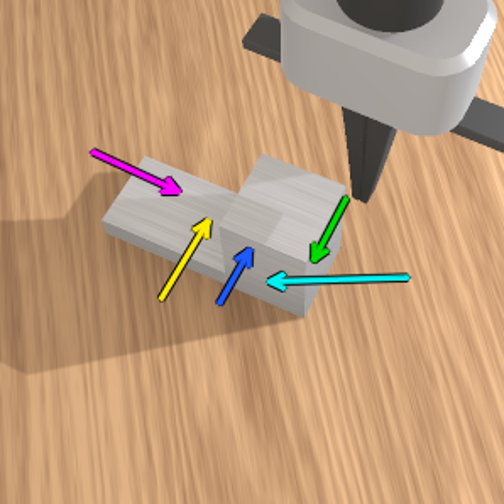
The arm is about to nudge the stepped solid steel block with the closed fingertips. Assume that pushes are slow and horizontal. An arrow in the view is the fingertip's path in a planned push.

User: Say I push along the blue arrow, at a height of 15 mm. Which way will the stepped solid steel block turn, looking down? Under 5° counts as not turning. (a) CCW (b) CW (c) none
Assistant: c
